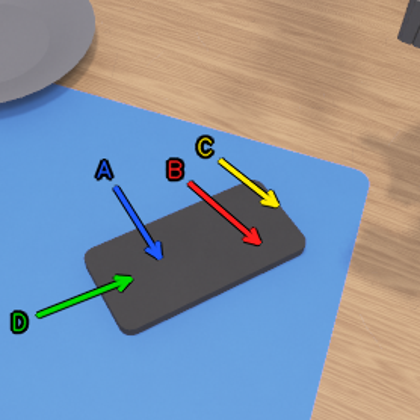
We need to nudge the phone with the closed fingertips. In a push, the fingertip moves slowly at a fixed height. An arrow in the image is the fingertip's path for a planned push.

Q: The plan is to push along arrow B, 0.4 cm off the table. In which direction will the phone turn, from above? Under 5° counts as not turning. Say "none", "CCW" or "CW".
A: CW
